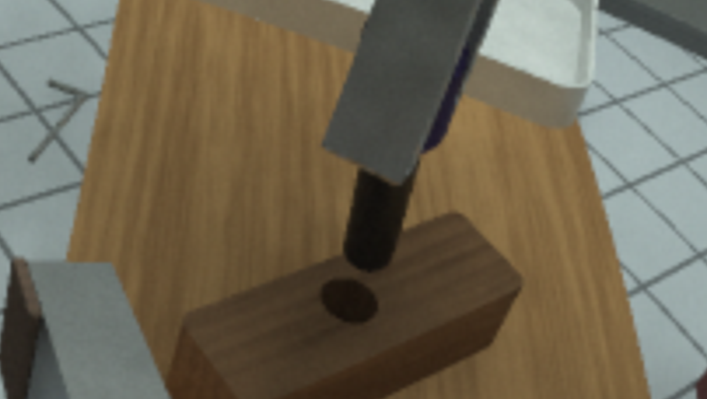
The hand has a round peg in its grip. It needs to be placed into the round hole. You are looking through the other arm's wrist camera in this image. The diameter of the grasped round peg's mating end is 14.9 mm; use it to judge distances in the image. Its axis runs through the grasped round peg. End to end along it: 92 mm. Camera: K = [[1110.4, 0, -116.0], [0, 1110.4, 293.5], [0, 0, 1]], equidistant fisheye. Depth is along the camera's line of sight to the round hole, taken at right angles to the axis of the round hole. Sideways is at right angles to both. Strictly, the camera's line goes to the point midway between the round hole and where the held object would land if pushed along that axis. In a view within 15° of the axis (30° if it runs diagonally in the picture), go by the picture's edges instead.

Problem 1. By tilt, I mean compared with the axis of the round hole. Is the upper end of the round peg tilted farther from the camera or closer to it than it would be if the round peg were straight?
closer
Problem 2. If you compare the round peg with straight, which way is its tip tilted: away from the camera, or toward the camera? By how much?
Away from the camera, 20 degrees
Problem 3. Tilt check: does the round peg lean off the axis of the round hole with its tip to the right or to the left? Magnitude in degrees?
3 deg right
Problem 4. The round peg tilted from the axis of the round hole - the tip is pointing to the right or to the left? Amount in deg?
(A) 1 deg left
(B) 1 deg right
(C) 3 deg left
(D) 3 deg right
D
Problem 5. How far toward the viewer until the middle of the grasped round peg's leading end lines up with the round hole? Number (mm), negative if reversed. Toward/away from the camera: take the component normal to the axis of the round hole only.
2.8
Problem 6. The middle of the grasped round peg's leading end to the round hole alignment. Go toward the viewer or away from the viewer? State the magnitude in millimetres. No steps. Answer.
2.8 mm toward
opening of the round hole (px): [349, 300]
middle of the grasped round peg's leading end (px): [368, 248]
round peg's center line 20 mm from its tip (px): [377, 213]
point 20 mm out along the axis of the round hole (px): [368, 251]
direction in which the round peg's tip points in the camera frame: [0.26, 0.43, 0.86]
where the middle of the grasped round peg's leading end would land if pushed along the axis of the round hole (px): [350, 293]
